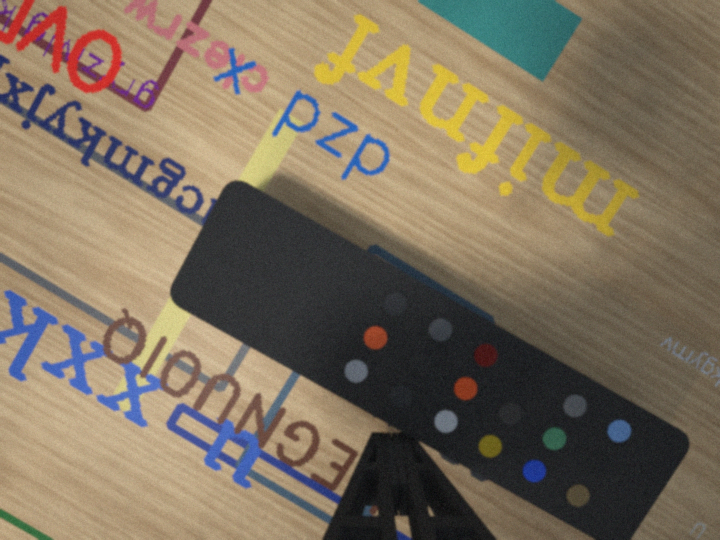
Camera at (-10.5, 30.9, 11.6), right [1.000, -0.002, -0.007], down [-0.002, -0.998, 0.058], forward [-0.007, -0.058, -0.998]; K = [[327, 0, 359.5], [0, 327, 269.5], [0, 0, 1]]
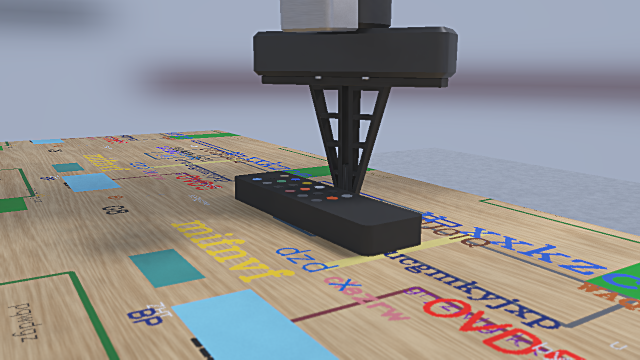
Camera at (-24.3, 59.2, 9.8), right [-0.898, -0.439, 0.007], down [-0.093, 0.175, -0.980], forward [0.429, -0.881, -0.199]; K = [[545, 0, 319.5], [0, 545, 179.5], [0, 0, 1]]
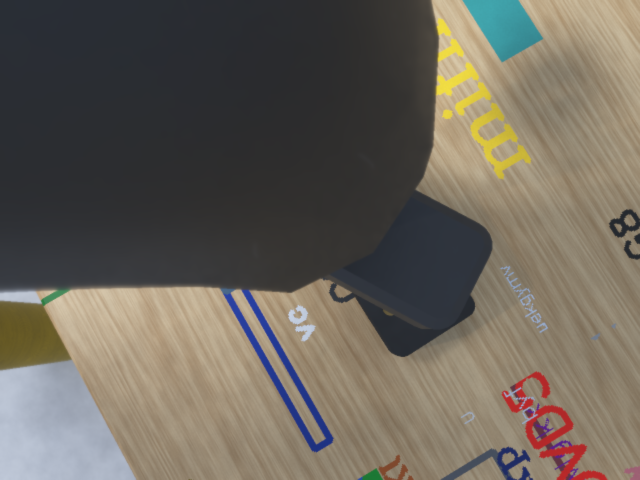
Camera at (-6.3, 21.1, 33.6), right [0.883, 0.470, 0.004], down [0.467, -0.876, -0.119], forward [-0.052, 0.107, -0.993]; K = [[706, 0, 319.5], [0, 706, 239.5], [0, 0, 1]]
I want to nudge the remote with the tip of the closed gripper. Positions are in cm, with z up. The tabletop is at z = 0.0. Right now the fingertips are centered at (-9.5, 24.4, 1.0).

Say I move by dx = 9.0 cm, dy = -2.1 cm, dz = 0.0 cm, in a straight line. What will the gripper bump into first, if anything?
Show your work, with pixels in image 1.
Path of the gripper's tip: (391, 446) to (658, 505)
Height above the table: 1.0 cm to 1.0 cm
After 0.3 cm, a finger hits the remote at (430, 447).
Answer: The remote

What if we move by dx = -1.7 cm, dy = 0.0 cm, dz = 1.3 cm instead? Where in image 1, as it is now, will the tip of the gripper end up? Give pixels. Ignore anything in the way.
(337, 472)
